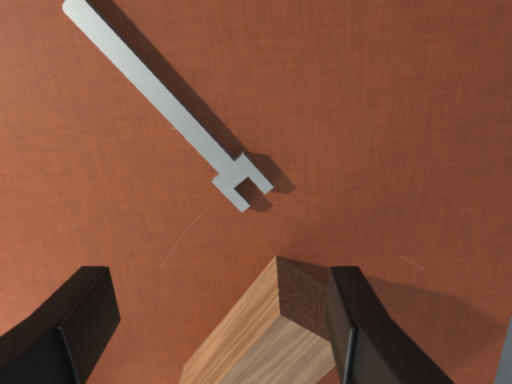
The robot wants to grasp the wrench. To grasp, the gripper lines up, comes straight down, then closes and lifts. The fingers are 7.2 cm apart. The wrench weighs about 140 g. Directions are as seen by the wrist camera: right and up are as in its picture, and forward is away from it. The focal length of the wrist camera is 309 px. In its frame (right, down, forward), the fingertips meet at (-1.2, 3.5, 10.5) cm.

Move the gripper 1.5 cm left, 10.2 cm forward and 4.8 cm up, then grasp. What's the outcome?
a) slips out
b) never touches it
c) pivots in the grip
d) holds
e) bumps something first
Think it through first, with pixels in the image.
Open fingertips: (162, 172) and (269, 172)
Their height above the table: 0.4 cm
Way in: a finger hits the wrench at (269, 182).
Answer: e
